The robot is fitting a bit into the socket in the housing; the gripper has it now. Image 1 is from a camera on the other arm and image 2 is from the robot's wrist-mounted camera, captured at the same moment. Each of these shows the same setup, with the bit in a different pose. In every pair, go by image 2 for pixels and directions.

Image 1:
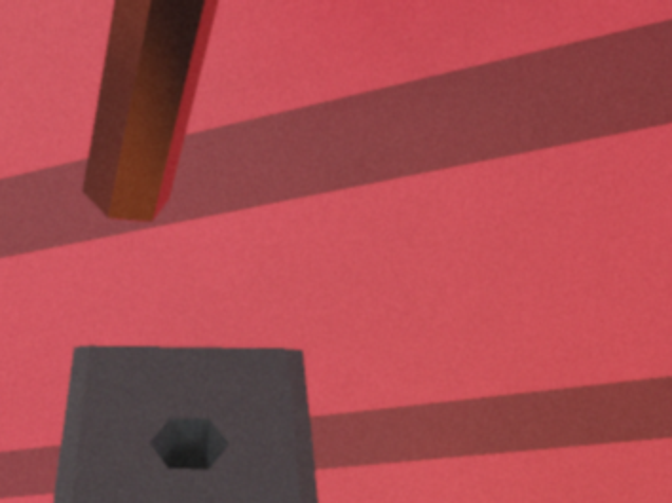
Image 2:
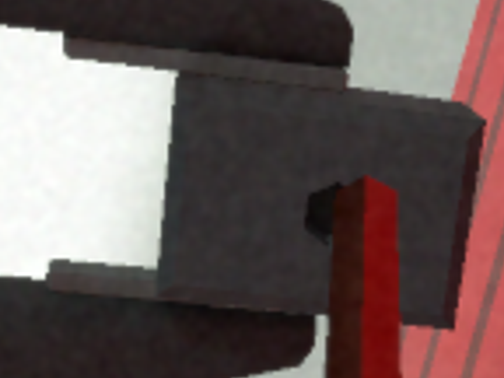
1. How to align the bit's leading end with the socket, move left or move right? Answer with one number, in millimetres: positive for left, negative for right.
1.4

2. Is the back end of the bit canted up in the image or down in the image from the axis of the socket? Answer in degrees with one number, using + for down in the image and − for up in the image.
11

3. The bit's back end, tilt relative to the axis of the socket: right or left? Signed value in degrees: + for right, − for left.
-5

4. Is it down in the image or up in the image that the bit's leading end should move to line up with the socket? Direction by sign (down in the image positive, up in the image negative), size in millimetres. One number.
4.4

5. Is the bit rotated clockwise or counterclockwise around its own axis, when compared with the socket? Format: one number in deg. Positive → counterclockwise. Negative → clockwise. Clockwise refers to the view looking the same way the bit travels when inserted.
9
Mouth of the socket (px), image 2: (334, 215)
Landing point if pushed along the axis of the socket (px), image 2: (348, 170)

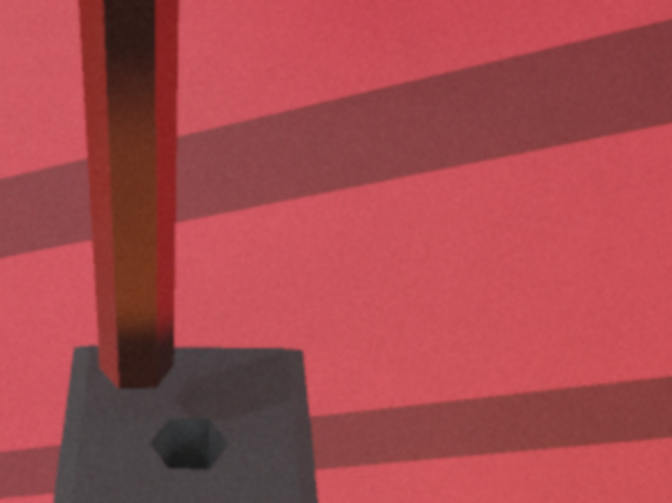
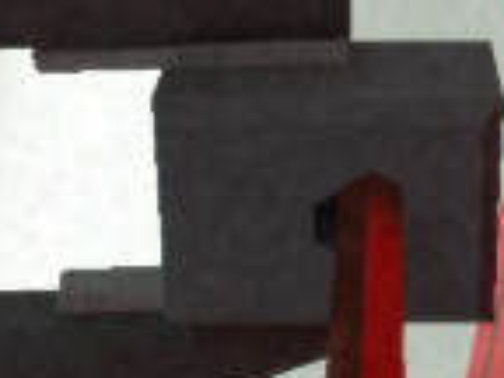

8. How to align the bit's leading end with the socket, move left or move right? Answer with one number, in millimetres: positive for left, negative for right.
2.2

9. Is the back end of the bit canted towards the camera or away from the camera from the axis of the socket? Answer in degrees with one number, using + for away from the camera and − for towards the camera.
1

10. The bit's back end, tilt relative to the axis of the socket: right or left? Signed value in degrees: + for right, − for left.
0

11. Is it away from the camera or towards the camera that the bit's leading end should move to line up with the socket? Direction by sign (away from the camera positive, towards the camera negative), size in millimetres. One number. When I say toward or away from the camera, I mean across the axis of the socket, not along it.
4.3

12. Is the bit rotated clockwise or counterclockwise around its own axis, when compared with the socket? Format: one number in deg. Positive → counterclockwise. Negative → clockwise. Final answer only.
4
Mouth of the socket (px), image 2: (344, 224)
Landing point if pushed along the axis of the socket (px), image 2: (371, 178)

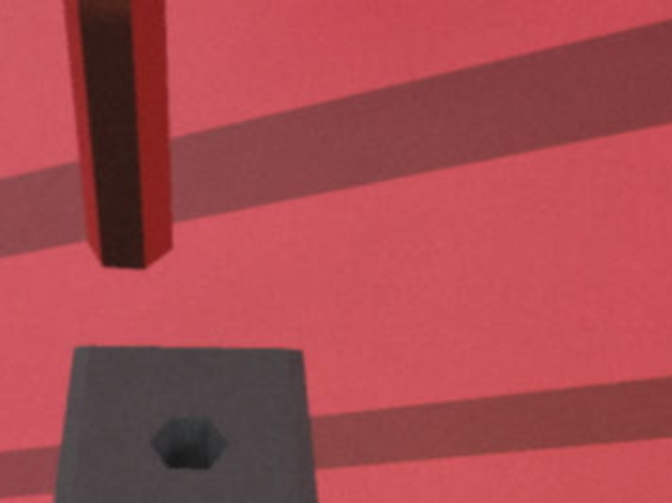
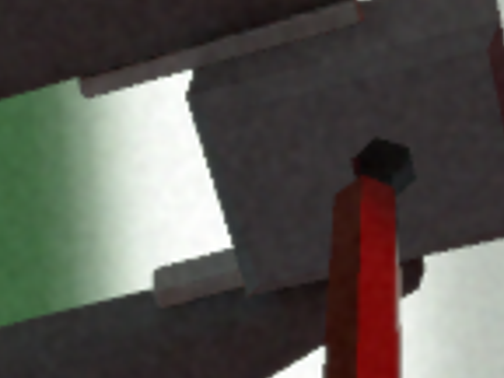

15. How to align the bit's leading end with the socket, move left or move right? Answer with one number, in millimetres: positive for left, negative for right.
-1.5

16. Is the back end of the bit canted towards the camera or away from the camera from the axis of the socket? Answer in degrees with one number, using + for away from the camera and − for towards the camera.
-2

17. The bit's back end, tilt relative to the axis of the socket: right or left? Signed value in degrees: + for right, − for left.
0

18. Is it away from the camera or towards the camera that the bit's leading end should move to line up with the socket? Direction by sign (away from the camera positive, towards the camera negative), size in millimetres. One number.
4.0

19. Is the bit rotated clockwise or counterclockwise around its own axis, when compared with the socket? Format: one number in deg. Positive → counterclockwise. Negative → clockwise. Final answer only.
-7
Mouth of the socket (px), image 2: (383, 169)
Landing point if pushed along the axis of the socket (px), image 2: (369, 129)

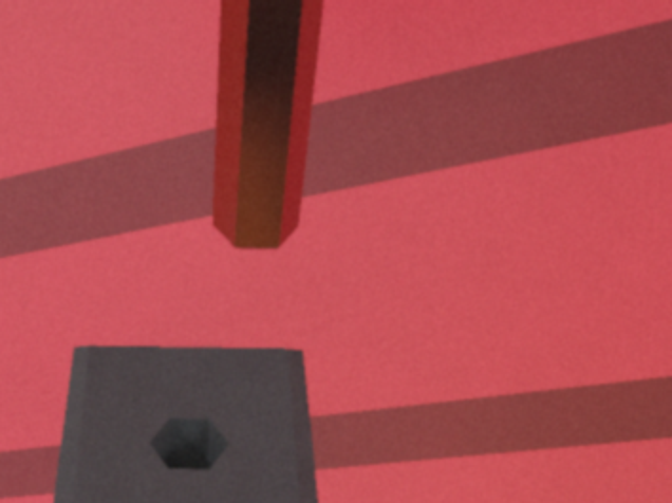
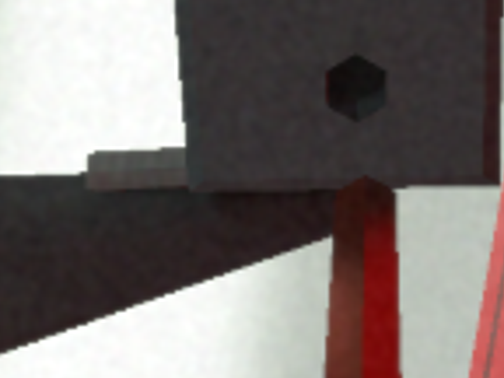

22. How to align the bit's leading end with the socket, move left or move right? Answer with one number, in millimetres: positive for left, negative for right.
1.1

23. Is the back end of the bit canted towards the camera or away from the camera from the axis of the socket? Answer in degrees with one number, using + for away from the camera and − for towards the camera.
0

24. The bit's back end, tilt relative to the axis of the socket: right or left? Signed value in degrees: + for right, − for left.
0

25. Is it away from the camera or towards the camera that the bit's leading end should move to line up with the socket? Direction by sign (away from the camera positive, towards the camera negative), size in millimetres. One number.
-4.2

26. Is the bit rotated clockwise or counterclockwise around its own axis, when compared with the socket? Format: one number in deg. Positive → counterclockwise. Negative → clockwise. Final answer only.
0
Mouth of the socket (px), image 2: (356, 88)
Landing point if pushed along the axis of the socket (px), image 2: (366, 132)
